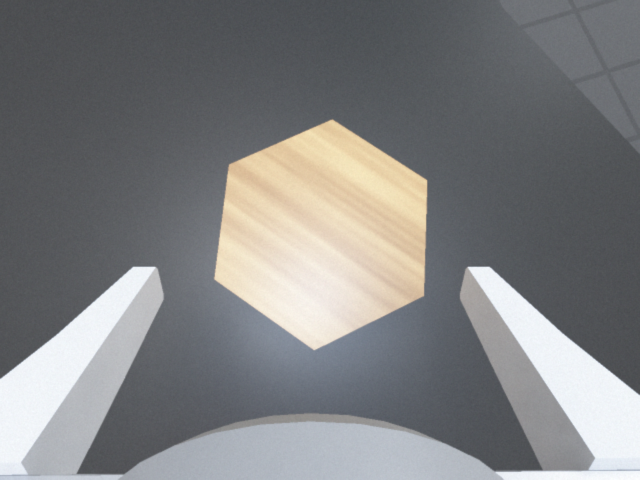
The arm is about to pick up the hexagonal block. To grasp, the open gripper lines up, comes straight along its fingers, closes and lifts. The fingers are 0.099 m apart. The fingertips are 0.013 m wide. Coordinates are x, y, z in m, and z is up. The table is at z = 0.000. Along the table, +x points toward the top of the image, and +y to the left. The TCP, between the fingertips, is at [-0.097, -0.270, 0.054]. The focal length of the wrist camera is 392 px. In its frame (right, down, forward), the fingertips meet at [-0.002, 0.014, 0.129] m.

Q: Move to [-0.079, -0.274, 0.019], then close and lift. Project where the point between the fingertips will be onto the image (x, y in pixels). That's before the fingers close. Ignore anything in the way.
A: [323, 245]

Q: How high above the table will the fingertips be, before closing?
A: 0.019 m

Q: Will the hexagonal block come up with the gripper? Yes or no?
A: Yes
